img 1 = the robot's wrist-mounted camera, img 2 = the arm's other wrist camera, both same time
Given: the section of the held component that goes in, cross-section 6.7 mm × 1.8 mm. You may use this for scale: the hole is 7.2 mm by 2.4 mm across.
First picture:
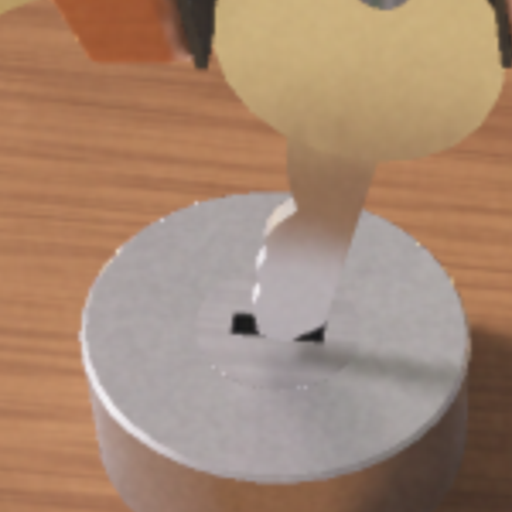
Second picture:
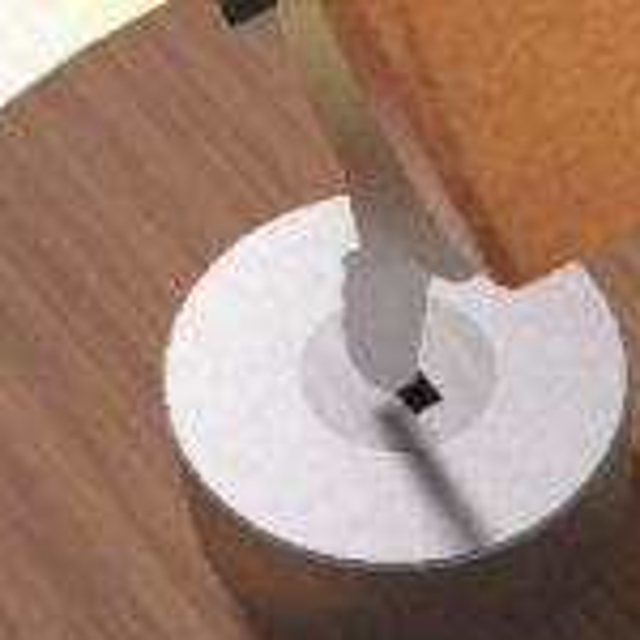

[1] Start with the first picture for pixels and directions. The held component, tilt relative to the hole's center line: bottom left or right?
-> Left

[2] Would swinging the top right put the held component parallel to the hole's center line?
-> No

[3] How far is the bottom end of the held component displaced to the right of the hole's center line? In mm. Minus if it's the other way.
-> -0.3

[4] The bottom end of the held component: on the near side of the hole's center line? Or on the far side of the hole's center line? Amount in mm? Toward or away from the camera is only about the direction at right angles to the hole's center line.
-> Near side, 1.9 mm
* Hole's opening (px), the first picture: x=278, y=327
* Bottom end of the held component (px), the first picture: x=274, y=329
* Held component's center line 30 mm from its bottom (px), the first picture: x=362, y=36
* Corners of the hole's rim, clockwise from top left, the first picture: x=233, y=311, x=326, y=320, x=323, y=343, x=229, y=334
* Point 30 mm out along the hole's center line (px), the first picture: x=259, y=17
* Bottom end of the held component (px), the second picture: x=370, y=365
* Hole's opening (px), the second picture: x=398, y=370
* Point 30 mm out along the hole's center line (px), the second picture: x=356, y=18
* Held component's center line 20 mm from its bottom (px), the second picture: x=388, y=201
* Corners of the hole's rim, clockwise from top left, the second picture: x=351, y=341, x=381, y=325, x=445, y=399, x=414, y=417
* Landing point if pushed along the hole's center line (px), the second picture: x=373, y=383
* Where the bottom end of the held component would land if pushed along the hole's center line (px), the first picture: x=275, y=345

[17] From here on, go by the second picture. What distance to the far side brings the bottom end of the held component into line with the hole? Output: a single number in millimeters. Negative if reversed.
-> +0.9

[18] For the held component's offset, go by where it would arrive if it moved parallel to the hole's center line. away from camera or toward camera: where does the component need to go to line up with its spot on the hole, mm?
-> away from camera, 0.9 mm
